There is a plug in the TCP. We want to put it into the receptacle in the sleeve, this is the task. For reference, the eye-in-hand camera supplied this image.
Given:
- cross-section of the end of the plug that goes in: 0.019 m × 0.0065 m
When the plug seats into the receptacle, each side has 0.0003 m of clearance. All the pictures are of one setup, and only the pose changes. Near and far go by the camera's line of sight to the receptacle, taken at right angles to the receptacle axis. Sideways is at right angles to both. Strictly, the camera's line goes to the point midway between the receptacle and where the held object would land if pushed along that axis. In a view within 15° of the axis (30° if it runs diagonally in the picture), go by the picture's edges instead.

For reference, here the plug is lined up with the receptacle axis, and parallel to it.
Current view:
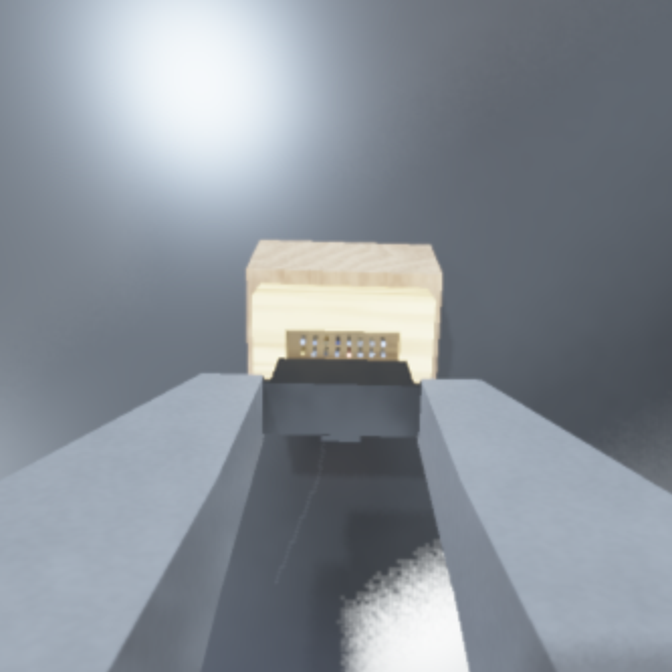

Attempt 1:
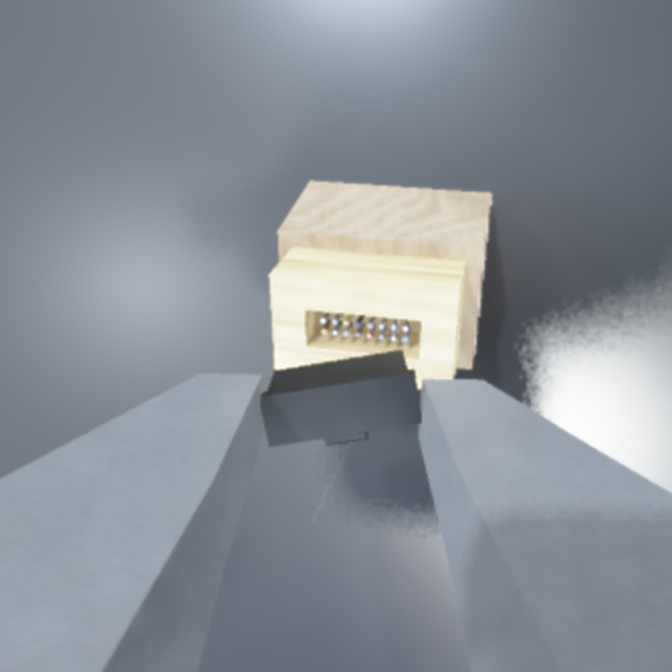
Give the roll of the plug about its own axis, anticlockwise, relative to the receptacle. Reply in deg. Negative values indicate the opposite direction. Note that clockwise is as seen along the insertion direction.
11

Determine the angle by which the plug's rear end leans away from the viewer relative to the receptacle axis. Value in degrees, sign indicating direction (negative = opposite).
-18

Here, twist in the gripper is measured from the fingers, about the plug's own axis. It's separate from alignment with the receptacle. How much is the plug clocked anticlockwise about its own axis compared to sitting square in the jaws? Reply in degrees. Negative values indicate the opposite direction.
11

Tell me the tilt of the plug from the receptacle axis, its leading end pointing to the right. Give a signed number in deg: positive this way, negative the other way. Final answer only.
-6

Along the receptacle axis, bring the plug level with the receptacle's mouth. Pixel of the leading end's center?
[362, 335]

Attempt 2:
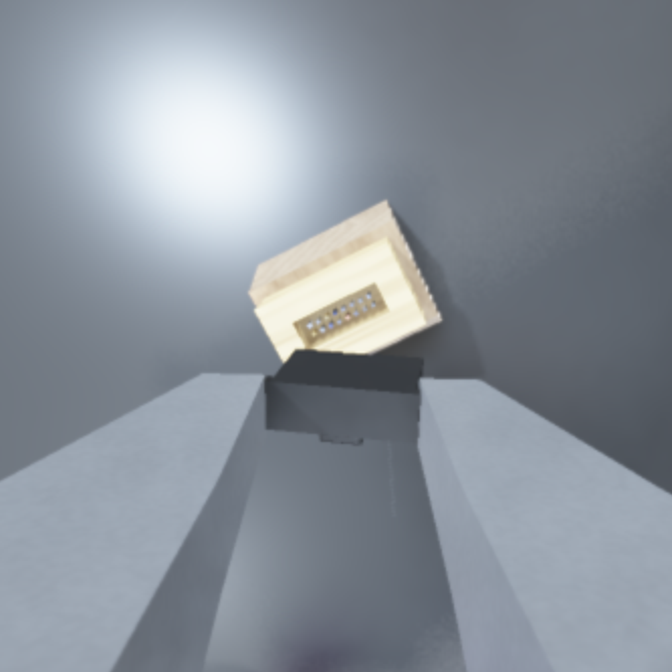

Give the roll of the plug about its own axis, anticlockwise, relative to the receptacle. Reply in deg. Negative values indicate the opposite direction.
-28

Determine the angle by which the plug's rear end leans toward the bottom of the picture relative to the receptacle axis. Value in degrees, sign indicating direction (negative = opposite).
4

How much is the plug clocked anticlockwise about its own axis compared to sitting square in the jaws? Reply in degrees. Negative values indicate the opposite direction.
1

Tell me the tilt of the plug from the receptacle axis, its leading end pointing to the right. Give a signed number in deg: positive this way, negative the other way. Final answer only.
8

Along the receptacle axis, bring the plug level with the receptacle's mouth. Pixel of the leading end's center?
[365, 307]

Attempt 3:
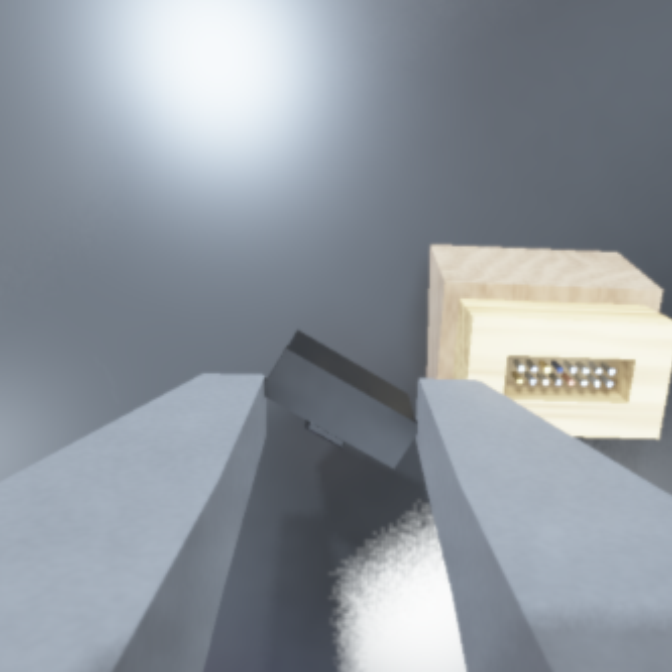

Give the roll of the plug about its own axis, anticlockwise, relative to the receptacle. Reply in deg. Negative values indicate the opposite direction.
-29

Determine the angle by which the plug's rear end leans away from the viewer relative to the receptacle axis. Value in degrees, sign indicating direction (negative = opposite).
-2

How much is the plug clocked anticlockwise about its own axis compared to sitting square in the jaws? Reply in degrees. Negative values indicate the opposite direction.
-30

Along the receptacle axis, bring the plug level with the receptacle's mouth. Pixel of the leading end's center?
[342, 378]

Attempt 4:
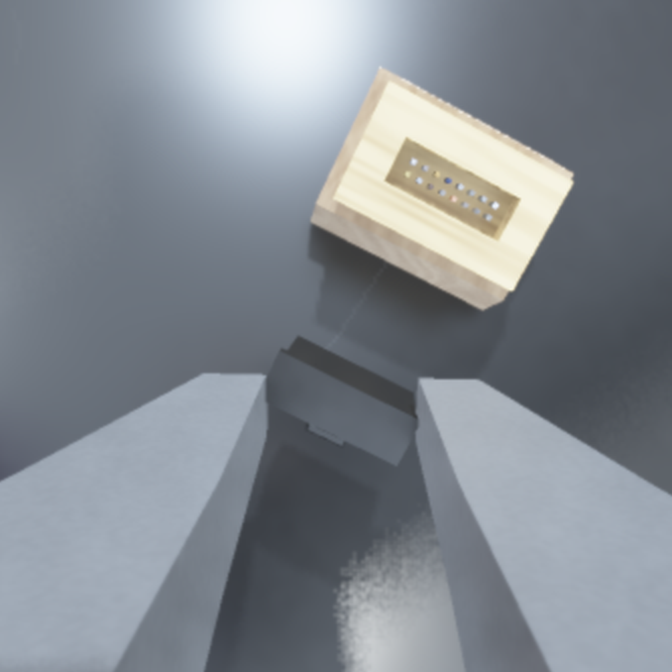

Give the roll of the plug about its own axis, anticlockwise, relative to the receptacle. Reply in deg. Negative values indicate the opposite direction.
0

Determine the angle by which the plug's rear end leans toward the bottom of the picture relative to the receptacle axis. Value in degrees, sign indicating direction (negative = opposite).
-1

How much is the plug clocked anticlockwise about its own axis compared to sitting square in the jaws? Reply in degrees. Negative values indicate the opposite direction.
-25

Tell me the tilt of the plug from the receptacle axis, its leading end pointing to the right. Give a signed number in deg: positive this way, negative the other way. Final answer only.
2

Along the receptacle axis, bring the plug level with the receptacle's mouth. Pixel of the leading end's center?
[348, 368]

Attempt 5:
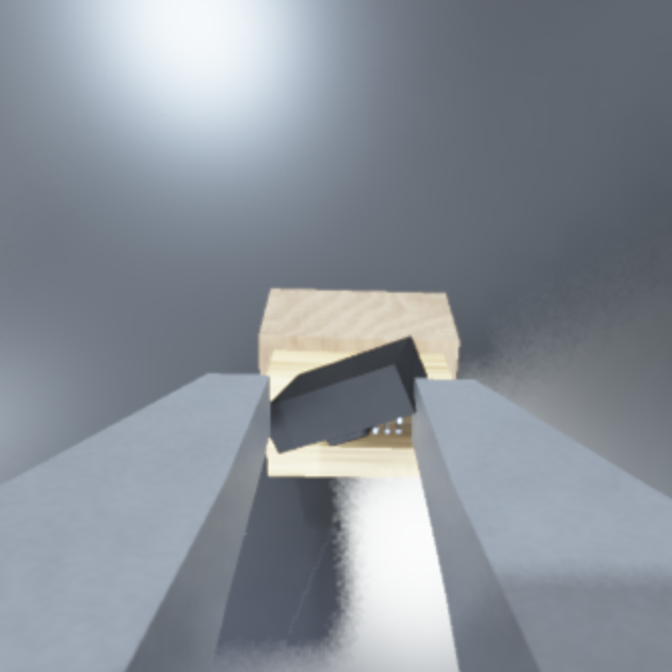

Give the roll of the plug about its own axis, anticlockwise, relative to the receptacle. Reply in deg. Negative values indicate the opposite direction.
25

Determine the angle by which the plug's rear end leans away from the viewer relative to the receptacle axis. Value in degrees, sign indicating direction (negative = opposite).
-1

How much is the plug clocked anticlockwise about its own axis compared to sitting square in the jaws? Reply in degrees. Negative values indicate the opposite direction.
26

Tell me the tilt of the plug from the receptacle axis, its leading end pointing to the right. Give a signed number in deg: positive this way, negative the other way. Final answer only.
16

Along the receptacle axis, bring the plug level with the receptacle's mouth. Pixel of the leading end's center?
[360, 349]

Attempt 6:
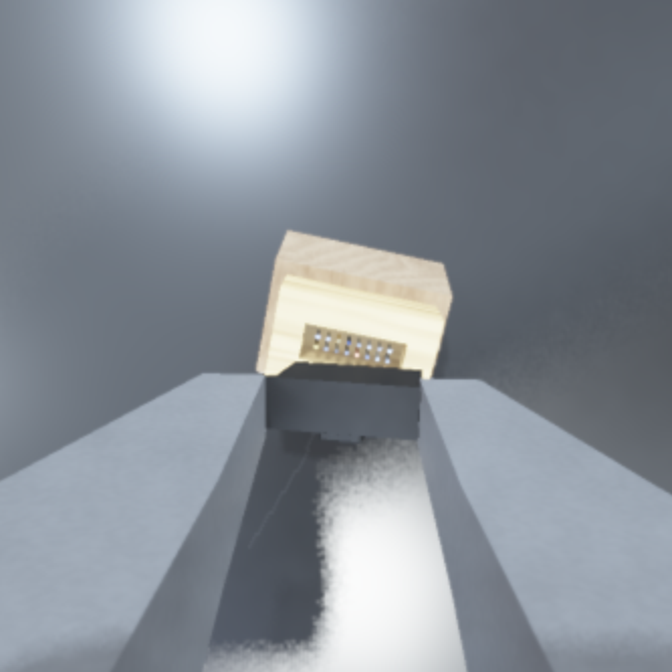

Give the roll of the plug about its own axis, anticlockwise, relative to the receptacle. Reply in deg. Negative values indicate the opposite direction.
10

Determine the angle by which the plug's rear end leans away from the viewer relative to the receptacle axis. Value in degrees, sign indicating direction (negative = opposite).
-7

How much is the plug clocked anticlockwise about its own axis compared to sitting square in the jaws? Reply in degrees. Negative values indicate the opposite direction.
-1

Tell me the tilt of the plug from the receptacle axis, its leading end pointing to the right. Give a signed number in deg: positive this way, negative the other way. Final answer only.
10

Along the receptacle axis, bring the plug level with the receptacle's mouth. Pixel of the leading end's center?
[356, 336]

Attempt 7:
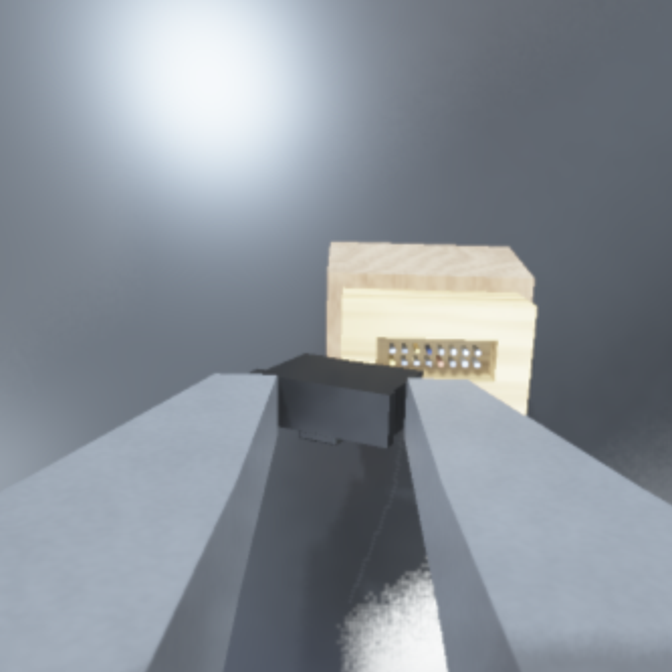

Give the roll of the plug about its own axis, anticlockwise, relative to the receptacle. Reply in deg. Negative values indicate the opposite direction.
0

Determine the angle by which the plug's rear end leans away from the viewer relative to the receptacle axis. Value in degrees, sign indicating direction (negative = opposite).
-8

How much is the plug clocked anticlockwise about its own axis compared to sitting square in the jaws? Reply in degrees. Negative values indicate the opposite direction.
0

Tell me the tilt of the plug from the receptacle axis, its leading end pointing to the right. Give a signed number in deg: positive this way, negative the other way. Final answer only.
25

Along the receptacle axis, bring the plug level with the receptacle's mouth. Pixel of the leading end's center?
[361, 363]
